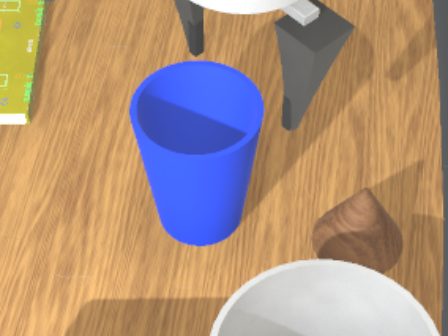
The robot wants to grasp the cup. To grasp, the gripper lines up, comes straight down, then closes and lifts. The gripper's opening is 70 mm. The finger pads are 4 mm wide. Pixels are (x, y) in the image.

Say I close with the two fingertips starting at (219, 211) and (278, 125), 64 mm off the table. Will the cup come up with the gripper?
No.
